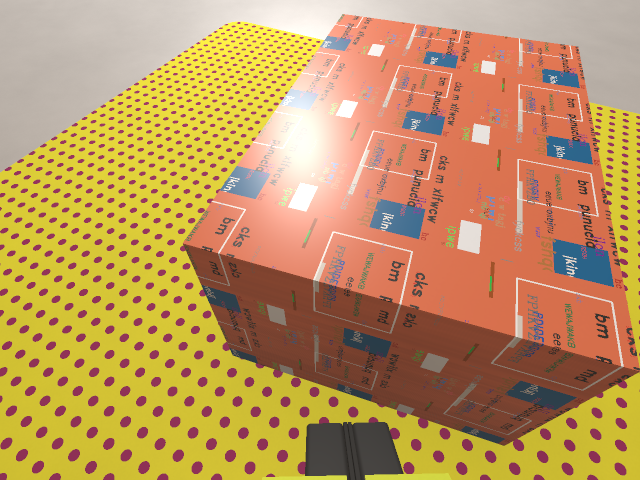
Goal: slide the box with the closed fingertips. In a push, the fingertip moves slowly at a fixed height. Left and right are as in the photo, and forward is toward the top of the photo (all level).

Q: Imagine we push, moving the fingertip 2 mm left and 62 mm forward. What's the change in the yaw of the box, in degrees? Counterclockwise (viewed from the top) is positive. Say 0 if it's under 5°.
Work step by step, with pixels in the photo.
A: The push goes from [347, 435] to [336, 277].
In the photo, it goes mostly up.
The center of mass is at [410, 196]. Projected to the push's height, it's at [405, 214].
The push's line passes left of the center of mass.
Pushing up, left of the center of mass, turns it clockwise.
Answer: -8
